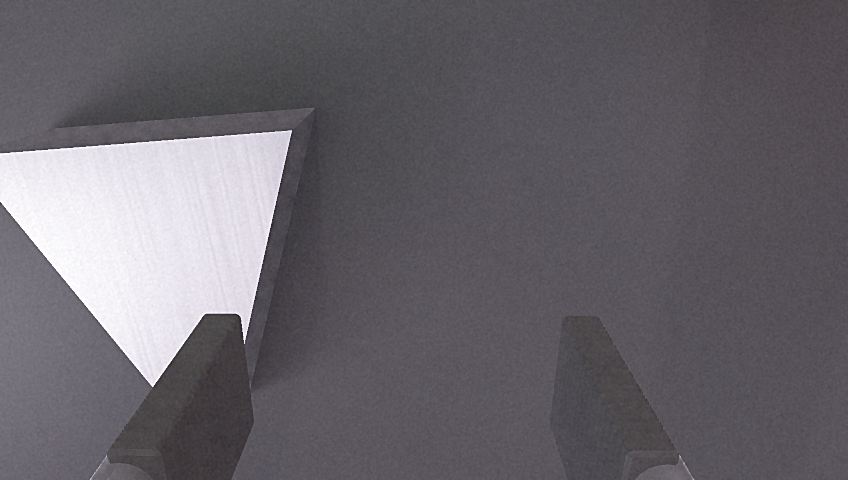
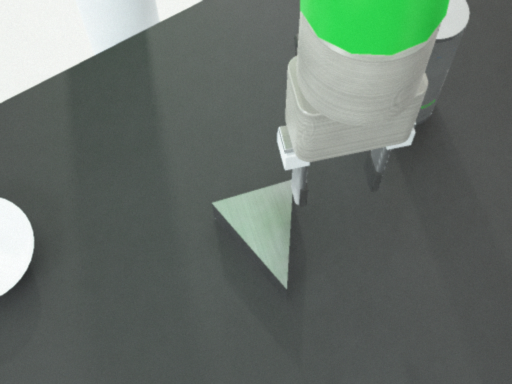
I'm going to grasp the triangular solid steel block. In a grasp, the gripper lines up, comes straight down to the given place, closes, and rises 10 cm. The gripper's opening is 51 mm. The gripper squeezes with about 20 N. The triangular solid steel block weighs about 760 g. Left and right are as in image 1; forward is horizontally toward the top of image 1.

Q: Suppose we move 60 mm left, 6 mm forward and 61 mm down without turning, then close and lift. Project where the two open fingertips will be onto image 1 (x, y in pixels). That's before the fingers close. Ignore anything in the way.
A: (82, 214) and (278, 216)

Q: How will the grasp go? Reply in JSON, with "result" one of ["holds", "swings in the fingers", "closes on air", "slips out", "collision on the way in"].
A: {"result": "collision on the way in"}

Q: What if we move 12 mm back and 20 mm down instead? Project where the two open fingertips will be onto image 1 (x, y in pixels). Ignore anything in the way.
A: (282, 362) and (528, 363)

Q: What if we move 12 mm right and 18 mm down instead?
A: (336, 316) and (596, 318)
